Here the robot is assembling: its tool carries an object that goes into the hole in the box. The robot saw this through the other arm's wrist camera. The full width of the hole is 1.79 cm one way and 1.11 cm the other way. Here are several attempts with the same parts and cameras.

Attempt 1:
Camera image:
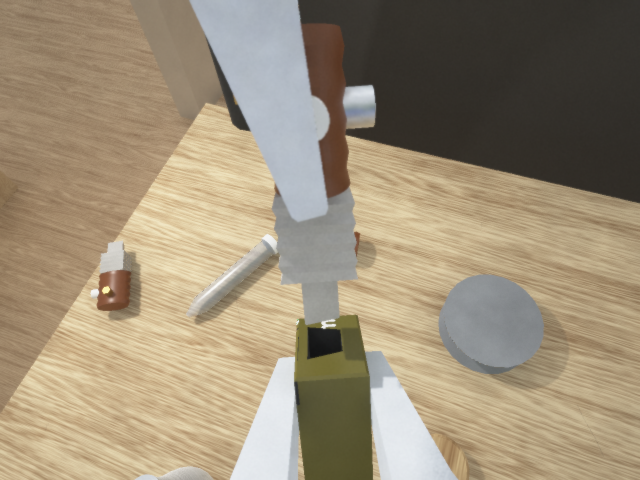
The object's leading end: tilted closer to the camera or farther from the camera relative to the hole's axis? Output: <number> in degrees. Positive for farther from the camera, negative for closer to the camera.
0
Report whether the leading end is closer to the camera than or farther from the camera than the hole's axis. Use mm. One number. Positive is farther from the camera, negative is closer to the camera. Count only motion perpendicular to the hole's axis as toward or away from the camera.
0.0
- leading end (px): (322, 309)
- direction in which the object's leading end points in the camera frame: [0.07, 0.93, 0.36]

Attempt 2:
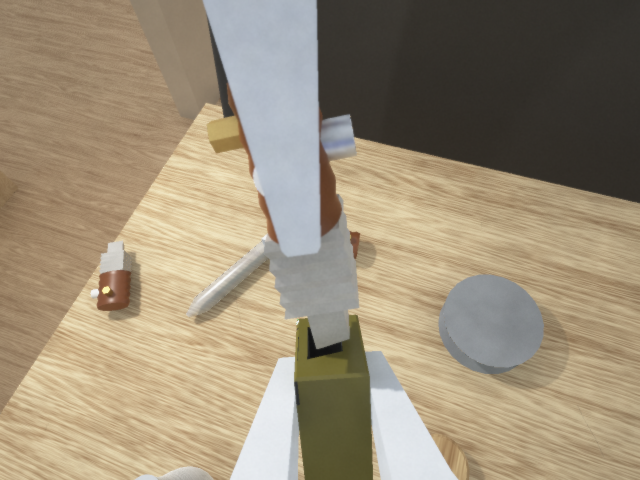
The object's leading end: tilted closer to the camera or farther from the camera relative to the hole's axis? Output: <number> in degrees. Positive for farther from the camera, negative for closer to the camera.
5
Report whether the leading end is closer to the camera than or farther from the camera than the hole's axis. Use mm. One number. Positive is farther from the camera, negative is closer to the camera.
0.2
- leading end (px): (333, 329)
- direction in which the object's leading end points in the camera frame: [0.21, 0.87, 0.44]

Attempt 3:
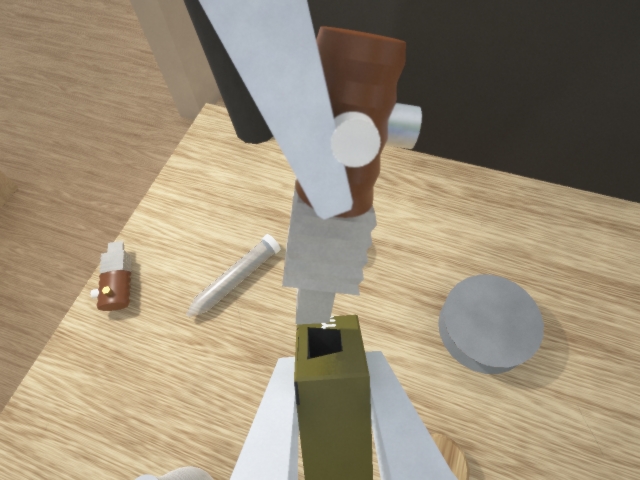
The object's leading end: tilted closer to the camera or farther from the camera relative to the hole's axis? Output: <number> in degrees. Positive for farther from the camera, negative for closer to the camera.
7
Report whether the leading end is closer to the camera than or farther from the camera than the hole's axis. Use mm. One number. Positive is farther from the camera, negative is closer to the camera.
0.4
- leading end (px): (312, 309)
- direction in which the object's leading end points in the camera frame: [-0.15, 0.87, 0.46]

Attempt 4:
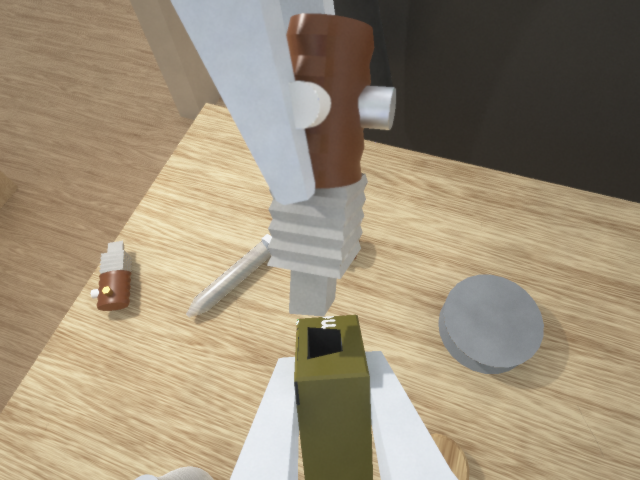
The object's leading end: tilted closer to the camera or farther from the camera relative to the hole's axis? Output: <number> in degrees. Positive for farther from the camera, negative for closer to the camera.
-2
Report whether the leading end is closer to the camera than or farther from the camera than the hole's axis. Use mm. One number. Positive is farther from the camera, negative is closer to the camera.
0.1
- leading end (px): (314, 305)
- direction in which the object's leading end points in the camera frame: [-0.06, 0.94, 0.33]

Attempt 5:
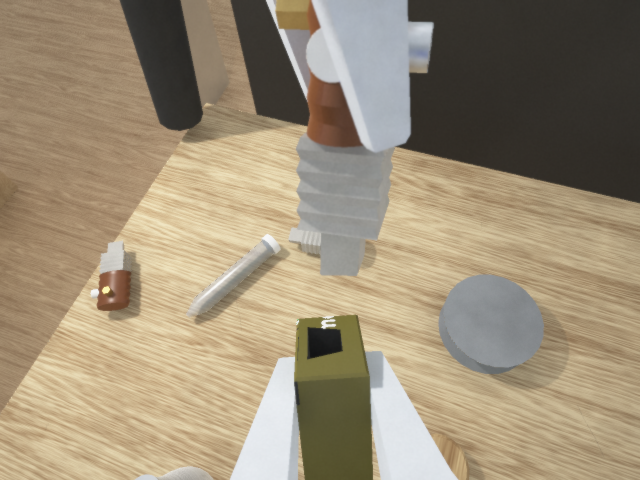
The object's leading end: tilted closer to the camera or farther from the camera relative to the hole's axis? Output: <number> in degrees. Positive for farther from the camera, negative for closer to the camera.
7
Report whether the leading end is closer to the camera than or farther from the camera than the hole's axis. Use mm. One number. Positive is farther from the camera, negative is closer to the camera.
0.4
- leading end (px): (344, 263)
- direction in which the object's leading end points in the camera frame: [-0.02, 0.88, 0.48]

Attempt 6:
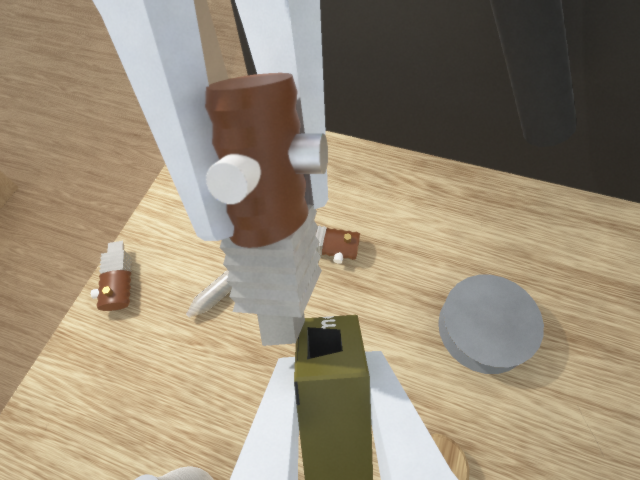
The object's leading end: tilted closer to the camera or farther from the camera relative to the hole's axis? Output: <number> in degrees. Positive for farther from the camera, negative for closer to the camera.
5
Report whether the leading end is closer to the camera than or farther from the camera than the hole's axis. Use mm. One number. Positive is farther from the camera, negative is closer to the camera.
6.0
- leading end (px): (285, 331)
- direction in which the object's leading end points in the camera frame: [0.07, 0.89, 0.44]

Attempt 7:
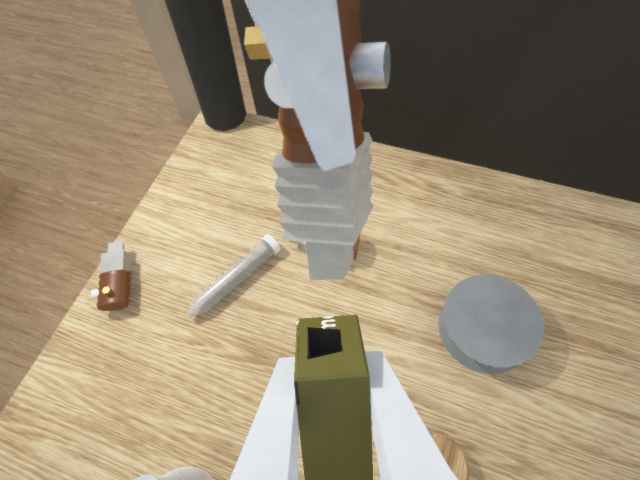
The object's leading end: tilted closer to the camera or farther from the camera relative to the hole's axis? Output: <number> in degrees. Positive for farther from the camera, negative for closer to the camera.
7
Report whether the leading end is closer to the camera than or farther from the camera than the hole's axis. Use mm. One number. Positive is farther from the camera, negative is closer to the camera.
7.5
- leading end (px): (333, 268)
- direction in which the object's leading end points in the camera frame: [0.08, 0.88, 0.47]

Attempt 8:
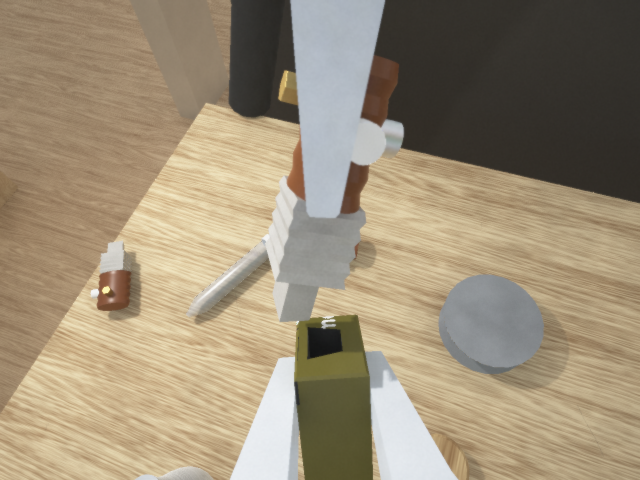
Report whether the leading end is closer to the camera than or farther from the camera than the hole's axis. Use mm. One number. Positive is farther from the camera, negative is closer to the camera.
6.1
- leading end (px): (290, 309)
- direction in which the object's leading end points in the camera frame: [-0.25, 0.91, 0.34]
